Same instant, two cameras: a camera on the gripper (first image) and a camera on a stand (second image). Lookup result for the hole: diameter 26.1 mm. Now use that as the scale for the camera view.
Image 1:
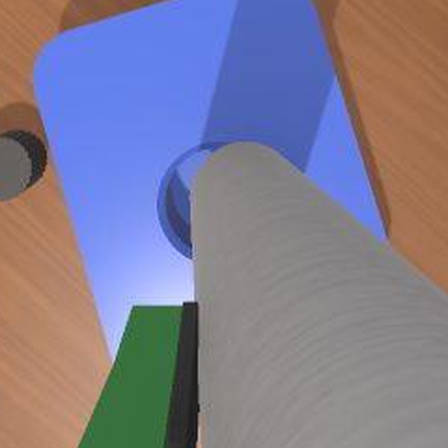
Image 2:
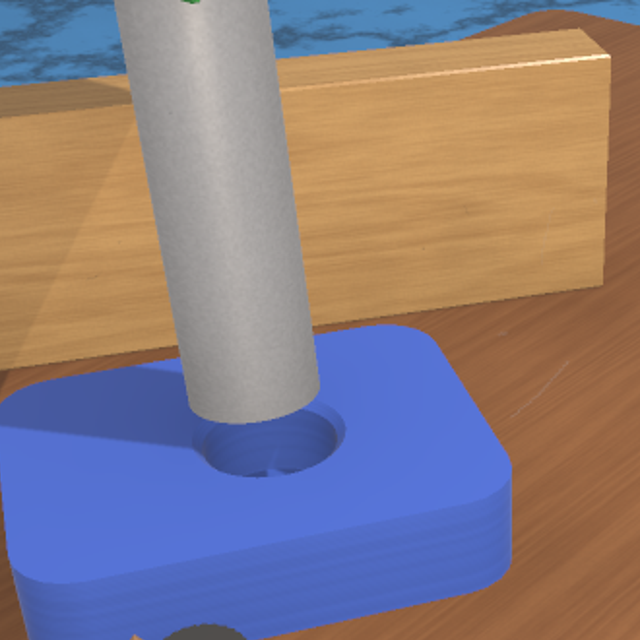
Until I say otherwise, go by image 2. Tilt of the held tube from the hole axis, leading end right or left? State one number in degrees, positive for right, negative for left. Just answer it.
2
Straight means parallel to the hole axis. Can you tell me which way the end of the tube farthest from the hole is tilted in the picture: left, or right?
Left
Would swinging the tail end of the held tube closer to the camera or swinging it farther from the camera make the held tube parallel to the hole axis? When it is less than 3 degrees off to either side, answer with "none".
Closer
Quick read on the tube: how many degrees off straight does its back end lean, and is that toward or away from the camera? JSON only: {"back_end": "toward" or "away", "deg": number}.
{"back_end": "away", "deg": 5}
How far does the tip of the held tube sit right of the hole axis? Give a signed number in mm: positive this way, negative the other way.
-2
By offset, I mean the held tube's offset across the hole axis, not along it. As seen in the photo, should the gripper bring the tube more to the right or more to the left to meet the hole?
It should bring it more to the right.
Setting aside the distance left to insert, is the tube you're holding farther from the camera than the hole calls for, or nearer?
Farther
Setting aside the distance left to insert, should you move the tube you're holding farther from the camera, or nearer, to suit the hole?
Nearer
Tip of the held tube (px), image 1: [245, 197]
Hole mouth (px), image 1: [218, 203]
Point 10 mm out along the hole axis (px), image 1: [217, 215]
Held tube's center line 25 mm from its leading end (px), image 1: [257, 223]
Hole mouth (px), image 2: [269, 434]
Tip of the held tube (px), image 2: [254, 393]
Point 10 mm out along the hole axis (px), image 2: [264, 389]
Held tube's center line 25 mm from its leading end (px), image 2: [235, 272]
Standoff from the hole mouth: 6 mm
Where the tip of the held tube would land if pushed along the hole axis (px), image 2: [257, 417]
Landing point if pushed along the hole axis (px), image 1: [244, 191]
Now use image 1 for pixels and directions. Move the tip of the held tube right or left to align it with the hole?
Left
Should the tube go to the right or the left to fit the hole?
It should go to the left.
